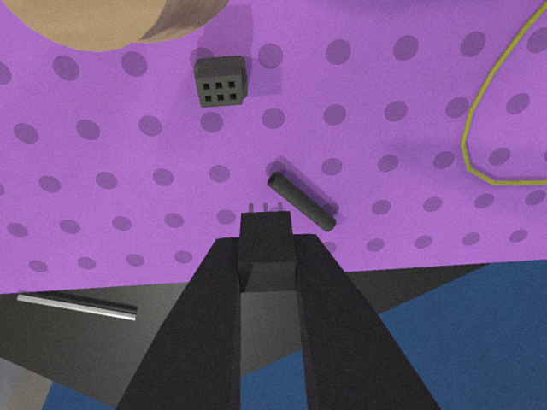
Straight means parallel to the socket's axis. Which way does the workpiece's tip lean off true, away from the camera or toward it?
Away
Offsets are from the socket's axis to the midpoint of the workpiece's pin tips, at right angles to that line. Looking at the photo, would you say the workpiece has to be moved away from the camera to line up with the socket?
No
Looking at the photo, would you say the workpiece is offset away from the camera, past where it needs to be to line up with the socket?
Yes
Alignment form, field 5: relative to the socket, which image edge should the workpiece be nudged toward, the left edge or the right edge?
Left edge
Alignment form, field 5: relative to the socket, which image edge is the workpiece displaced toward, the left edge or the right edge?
Right edge
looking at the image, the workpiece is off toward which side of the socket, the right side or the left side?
the right side
